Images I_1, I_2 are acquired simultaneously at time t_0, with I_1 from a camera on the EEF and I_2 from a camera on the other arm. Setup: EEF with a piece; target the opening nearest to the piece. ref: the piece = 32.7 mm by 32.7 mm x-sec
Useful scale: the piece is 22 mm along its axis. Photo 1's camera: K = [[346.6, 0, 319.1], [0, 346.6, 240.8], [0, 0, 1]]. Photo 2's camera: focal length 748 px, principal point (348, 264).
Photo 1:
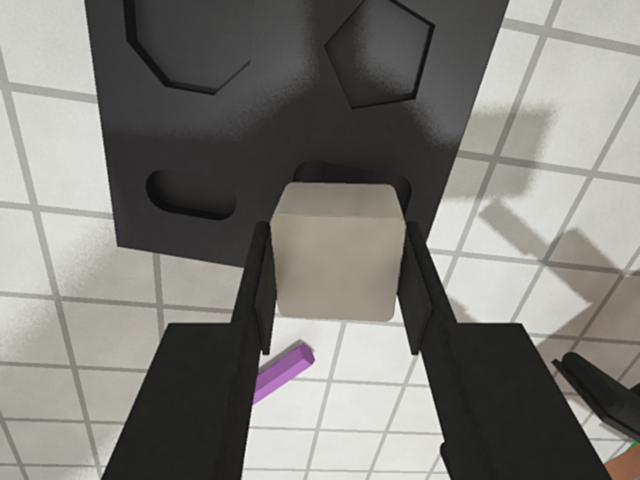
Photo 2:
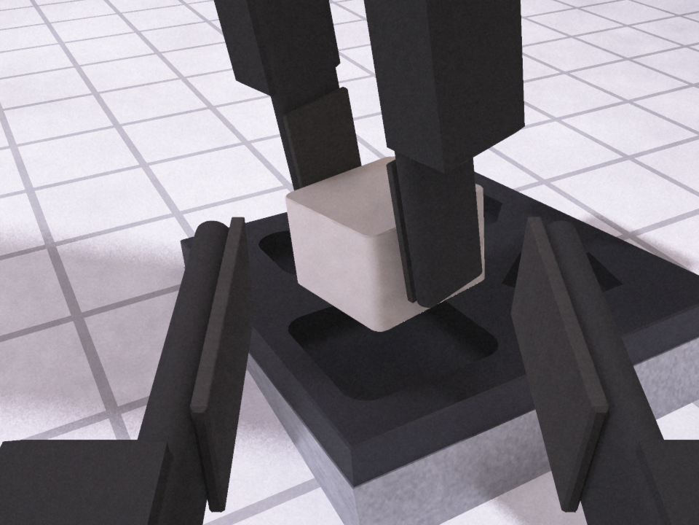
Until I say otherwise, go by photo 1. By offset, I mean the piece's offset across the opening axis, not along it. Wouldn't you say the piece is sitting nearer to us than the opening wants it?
Yes
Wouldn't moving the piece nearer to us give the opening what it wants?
No
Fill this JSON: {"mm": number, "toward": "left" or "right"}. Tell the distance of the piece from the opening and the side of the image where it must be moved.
{"mm": 2.1, "toward": "right"}
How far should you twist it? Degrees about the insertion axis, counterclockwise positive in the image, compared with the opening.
-9
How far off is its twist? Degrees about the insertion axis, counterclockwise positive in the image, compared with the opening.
+9
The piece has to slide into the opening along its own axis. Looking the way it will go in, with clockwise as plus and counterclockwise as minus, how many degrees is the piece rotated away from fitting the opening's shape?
-9°
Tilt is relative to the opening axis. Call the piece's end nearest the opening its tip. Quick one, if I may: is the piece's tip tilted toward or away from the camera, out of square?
Toward
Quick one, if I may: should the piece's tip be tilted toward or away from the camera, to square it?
Away
